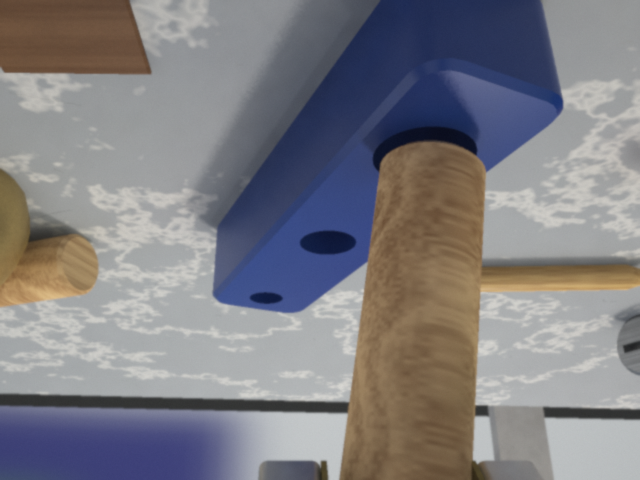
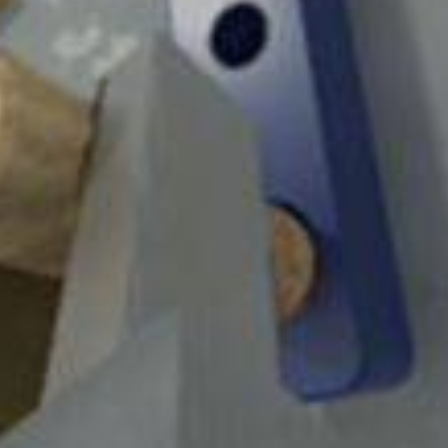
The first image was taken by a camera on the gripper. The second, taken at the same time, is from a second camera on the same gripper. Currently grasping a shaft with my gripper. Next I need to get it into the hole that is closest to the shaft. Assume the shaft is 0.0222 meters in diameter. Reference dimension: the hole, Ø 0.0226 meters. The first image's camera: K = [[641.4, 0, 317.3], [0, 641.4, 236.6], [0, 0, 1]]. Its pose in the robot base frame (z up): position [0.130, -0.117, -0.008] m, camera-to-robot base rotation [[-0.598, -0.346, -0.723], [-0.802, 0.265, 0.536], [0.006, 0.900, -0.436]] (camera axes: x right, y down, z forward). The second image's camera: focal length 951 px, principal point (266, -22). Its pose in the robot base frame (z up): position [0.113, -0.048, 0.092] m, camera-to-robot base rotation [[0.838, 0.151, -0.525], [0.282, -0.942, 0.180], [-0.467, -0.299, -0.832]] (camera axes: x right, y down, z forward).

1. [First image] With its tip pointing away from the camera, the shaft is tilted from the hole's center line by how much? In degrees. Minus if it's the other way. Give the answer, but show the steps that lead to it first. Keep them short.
If it were straight, the shaft would be seen about 59° from end-on
It's seen about 57° from end-on
Its back end leans 59 - 57 = 2° closer to the camera, so its tip points farther from the camera
Answer: 2
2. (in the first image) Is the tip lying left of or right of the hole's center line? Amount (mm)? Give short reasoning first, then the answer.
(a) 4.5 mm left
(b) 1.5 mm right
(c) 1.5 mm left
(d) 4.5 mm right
Tip at (432, 167), hole at (424, 157)
Gap along the axis ≈ 3.5 mm
Pushed straight in, it lands at (431, 153)
Its miss has a component of 7.2 px right
Scale that way ≈ 4.69 px/mm
Offset = 7.2 / 4.69 = 1.5 mm
Answer: b
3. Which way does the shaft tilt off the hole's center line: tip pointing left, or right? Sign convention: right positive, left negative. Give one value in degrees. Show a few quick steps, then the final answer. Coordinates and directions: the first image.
Tip at (432, 167)
50 mm back along its center line: (411, 401)
If it were straight, that would be at (456, 405)
The difference has a component of 43.7 px left
At about 5.65 px/mm, that's 43.7 / 5.65 = 7.7 mm
Its back end leans asin(7.7 / 50) = 9° that way, so its tip points right
Answer: 9
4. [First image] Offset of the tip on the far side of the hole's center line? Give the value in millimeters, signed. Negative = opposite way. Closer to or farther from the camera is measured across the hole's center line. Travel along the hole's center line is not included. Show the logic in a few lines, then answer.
The first image: tip at (432, 167), hole at (424, 157)
The second image: tip at (261, 266), hole at (270, 257)
Let g be the gap along the axis, d the offset away from the first image's camera, and s the offset to the right in the first image
s ≈ 1.5 mm
In the first image it looks 2.3 mm out along the axis: 0.84 g + 0.54 d = 2.3
In the second image it looks 1.9 mm across the axis (down is positive): -0.59 d + 0.81 s = 1.9
Solving: g = 3.5 mm, d = -1.2 mm
Answer: -1.2
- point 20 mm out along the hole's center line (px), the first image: (432, 239)
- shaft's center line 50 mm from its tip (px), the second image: (147, 219)
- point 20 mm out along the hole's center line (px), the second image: (220, 251)
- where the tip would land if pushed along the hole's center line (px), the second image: (269, 267)
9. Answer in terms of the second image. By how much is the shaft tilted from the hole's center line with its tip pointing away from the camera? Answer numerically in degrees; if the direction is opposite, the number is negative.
7
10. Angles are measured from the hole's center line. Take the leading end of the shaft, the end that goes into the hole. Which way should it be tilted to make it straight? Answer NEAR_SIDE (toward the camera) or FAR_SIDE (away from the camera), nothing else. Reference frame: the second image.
NEAR_SIDE
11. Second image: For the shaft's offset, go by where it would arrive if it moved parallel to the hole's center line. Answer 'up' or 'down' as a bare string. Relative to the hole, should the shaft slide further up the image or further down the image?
up
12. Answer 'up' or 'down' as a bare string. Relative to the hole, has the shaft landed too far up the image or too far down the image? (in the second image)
down
